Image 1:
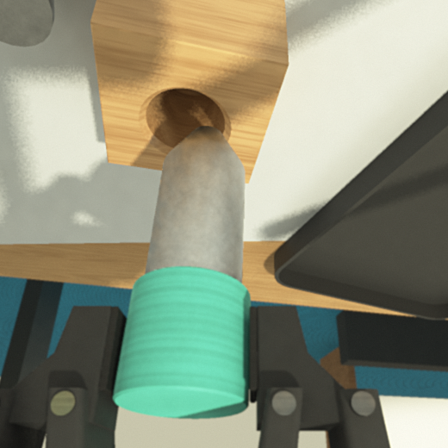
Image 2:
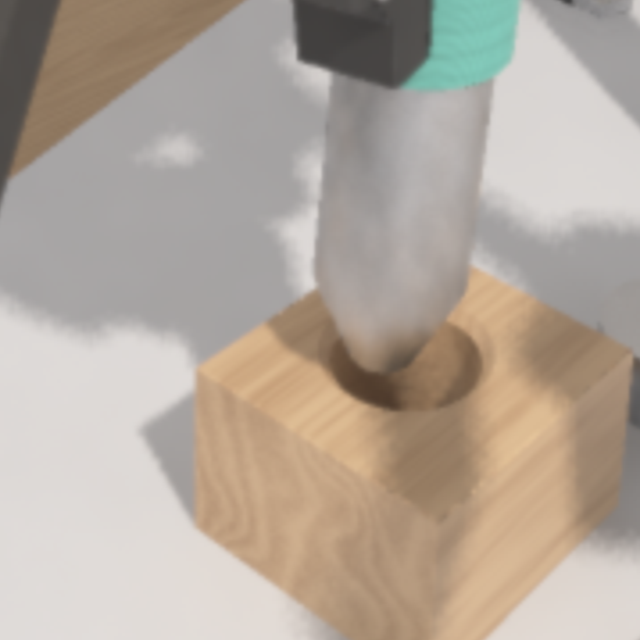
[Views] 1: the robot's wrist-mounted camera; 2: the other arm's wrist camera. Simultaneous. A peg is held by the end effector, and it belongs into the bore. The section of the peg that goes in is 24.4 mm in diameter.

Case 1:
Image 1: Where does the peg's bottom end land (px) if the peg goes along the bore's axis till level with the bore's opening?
x=208, y=129
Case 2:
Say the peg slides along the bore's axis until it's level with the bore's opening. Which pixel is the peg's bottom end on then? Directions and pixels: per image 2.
x=381, y=373
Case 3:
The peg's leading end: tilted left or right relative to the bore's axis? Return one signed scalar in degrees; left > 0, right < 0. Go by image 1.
-1
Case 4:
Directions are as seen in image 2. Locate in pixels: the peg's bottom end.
x=382, y=350
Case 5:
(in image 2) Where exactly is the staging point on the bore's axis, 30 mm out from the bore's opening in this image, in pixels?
x=414, y=191
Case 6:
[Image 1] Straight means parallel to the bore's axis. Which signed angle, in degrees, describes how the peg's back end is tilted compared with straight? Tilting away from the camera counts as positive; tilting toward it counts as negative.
-3°
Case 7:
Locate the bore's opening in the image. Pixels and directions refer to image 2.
x=406, y=350
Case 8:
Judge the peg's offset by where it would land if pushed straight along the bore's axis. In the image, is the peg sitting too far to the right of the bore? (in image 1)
Yes
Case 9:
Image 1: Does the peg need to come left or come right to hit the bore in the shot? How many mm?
Left, 7 mm
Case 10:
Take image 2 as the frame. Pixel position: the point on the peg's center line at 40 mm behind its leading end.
x=406, y=132
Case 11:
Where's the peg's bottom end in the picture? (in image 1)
x=207, y=139
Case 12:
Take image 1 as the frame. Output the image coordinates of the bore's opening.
x=185, y=127
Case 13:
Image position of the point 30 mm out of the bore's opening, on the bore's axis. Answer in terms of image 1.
x=178, y=203
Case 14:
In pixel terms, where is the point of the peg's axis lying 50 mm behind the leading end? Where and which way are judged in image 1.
x=194, y=276
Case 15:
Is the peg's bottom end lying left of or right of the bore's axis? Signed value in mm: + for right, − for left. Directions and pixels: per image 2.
-4
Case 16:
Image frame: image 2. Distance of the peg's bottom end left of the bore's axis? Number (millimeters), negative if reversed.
4
